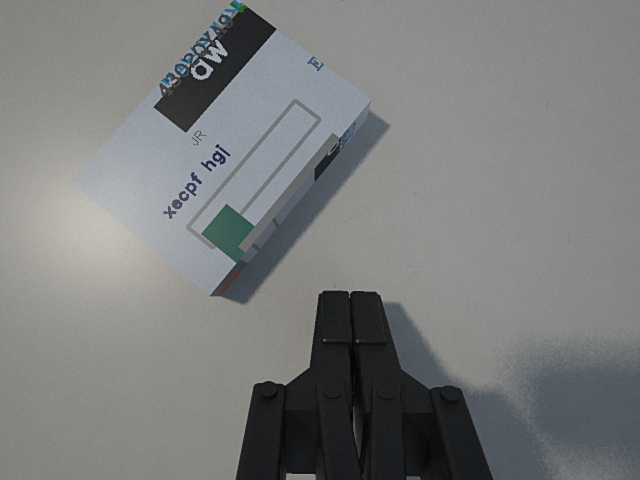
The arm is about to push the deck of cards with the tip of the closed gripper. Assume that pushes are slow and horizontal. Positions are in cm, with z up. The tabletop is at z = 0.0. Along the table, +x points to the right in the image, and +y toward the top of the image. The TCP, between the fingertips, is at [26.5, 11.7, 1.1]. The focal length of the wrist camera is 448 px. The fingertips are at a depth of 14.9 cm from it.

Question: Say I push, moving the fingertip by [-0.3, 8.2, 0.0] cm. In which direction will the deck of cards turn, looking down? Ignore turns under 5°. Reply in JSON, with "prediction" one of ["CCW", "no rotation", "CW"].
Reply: {"prediction": "CCW"}

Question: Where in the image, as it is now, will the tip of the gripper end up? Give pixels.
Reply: [337, 89]

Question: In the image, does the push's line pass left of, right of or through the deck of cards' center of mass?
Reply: Right of it

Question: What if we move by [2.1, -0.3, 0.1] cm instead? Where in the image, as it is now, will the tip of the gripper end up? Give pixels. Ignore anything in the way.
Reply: [412, 333]
